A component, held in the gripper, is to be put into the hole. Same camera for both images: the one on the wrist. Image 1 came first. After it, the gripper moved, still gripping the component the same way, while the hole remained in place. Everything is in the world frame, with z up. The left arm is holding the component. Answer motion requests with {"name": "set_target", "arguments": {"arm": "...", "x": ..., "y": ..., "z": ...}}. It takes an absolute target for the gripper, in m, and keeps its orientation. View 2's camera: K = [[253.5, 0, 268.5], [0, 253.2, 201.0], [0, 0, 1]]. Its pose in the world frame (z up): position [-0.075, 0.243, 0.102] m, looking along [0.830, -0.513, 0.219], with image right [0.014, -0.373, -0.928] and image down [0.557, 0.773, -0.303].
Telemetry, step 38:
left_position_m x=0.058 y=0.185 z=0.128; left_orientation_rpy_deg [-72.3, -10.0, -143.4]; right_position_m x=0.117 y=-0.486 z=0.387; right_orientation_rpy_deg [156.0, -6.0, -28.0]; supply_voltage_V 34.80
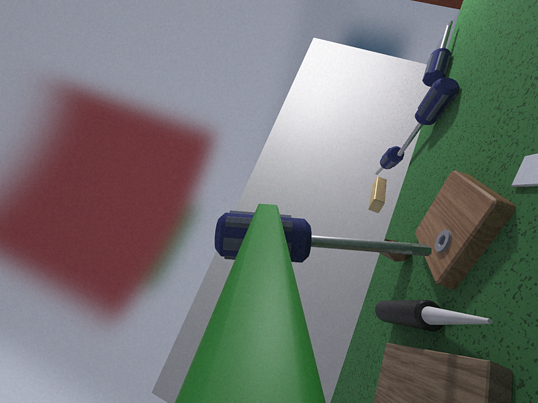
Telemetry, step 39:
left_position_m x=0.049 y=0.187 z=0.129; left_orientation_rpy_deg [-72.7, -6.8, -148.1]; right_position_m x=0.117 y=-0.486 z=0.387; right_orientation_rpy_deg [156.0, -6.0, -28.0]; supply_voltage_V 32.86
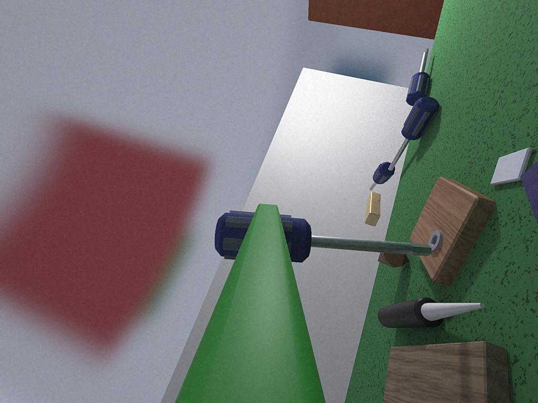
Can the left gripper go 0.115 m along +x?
{"name": "set_target", "arguments": {"arm": "left", "x": 0.164, "y": 0.187, "z": 0.129}}
